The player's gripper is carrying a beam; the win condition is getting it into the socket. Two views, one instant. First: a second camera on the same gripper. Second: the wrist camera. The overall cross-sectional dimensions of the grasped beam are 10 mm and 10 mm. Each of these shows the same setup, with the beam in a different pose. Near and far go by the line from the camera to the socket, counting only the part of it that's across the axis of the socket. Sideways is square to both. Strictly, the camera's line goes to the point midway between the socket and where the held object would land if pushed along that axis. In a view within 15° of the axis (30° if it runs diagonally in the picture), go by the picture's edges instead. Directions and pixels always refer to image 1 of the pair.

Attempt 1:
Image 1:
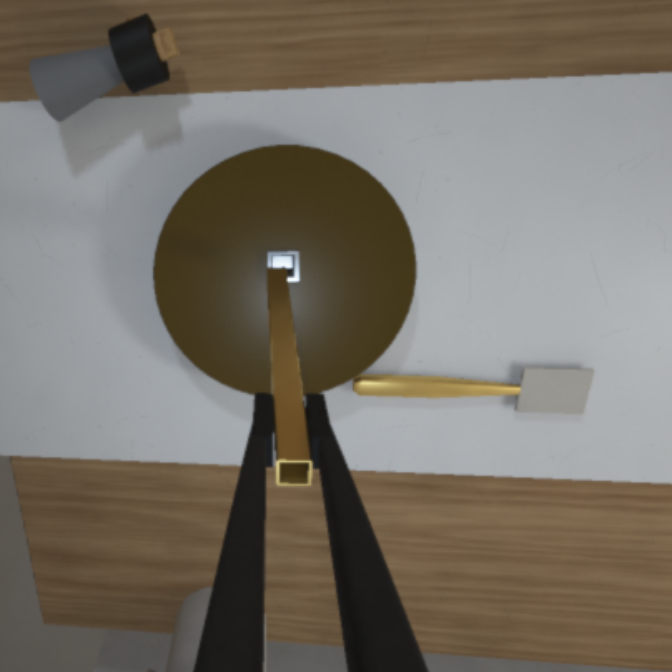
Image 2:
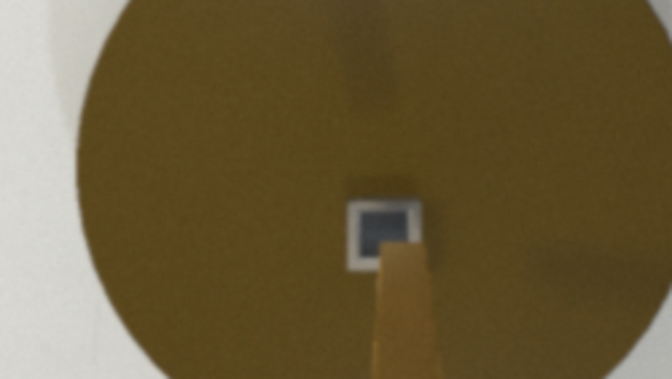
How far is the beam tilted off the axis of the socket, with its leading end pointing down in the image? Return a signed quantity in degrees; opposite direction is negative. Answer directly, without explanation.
-10

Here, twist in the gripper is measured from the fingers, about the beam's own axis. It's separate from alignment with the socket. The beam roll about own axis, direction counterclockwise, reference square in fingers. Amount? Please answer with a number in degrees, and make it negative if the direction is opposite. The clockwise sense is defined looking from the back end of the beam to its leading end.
-1

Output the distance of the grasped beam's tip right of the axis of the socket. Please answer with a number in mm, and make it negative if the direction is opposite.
-3.8

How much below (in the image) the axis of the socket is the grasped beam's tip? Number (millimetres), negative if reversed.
0.5
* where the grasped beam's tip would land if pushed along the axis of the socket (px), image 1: (276, 267)

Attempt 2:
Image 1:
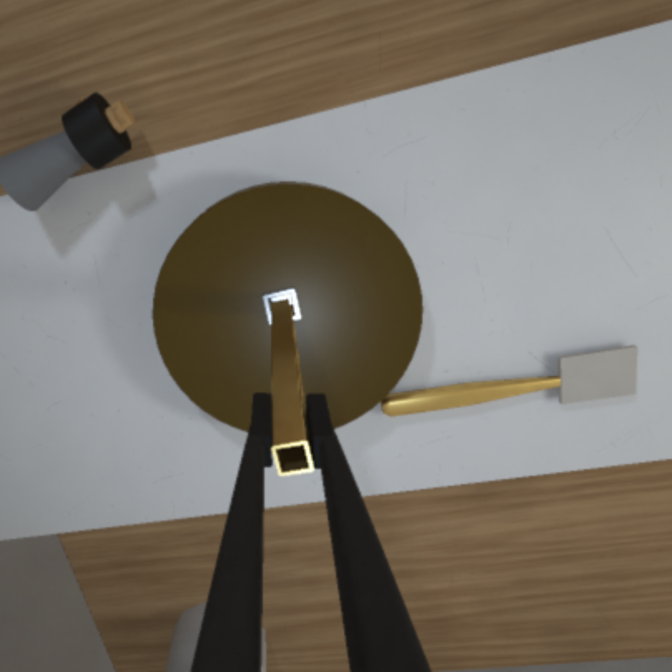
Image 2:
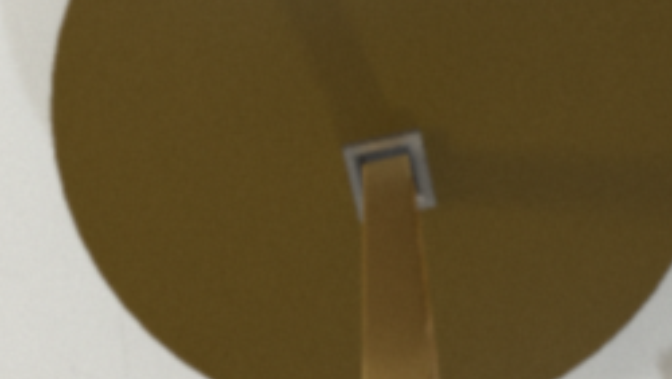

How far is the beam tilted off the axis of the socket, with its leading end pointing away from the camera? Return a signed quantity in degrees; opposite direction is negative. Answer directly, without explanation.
0

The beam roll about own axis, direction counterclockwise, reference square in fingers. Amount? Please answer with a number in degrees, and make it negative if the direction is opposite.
12

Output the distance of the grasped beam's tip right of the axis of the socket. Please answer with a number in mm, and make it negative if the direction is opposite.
0.0

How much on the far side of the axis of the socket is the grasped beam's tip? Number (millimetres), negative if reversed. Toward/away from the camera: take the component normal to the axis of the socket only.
-0.1
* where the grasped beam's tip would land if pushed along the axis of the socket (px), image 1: (281, 307)

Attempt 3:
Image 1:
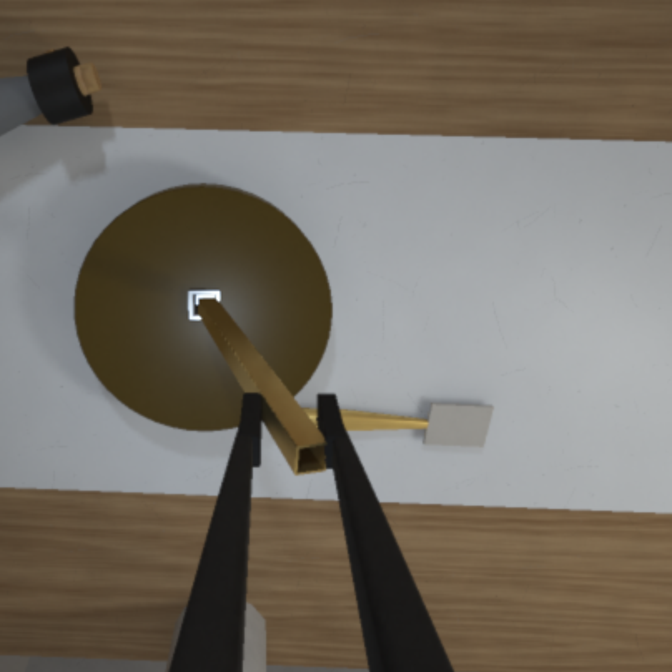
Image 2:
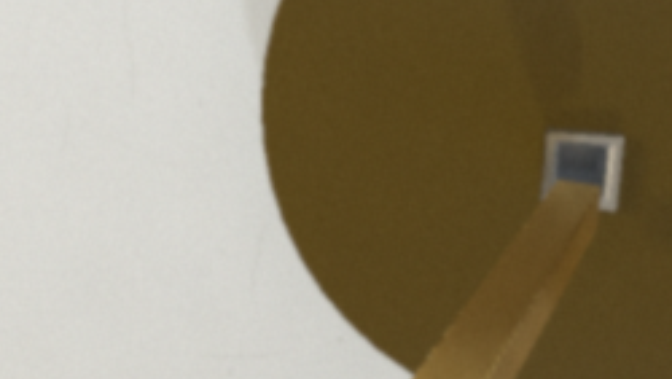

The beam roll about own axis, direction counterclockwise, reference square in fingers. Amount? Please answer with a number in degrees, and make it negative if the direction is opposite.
-4

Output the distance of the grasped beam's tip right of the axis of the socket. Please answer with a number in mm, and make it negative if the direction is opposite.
1.5

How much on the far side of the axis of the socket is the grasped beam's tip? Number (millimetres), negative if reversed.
-3.9
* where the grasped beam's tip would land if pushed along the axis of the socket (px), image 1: (207, 299)

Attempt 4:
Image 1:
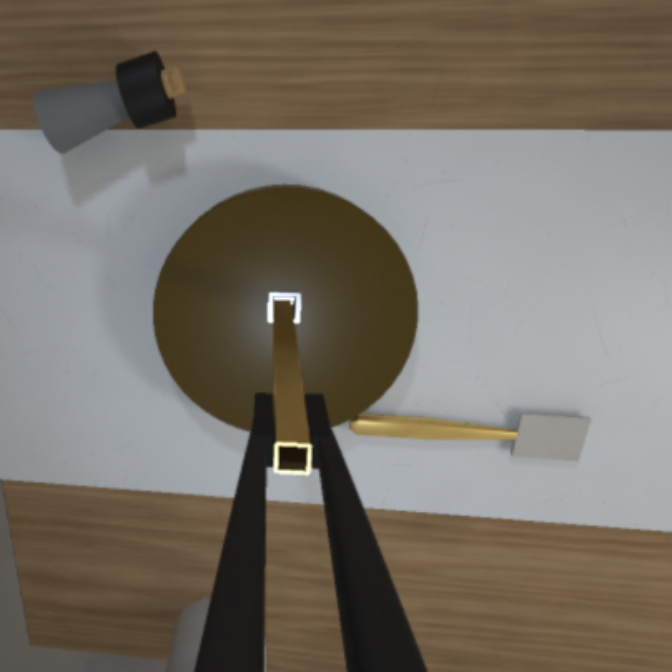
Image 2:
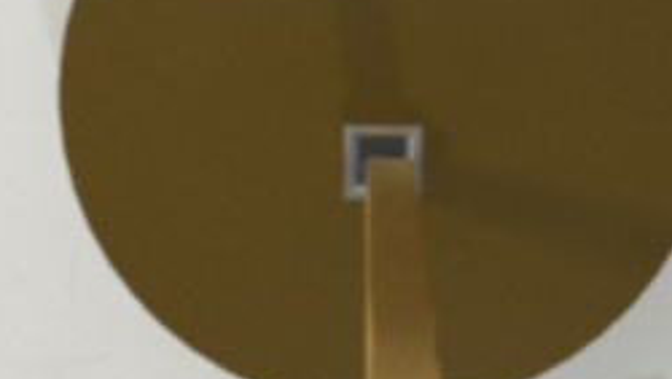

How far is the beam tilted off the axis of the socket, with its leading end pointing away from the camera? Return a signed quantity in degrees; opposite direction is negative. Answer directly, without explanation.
0

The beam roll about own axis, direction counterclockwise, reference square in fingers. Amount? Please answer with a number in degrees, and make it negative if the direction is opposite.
-3

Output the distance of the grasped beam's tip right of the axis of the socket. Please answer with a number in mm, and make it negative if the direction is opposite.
-1.2

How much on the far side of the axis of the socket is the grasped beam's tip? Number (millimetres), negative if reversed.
-1.9
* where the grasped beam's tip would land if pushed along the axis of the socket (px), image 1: (281, 304)

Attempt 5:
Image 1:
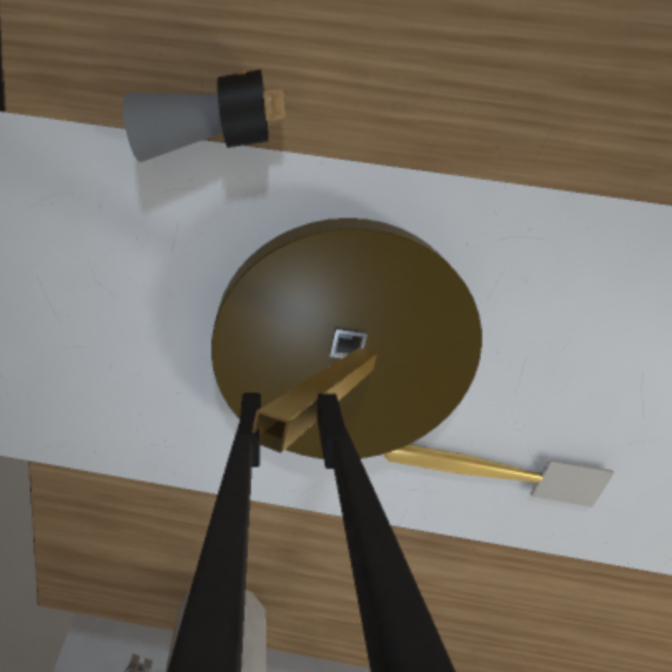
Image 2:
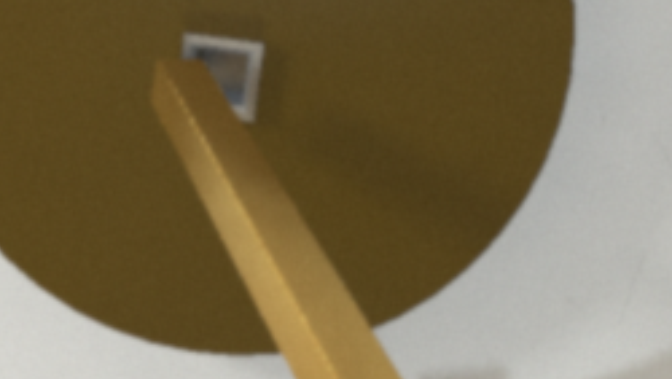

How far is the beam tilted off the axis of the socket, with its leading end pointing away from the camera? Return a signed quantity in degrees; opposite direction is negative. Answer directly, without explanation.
25

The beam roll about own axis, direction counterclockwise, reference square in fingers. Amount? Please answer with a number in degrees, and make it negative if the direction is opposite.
-14

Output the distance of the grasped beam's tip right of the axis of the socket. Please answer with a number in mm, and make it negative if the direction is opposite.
6.5

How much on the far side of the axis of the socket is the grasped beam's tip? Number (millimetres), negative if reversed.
3.2
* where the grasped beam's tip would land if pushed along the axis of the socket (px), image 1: (361, 347)
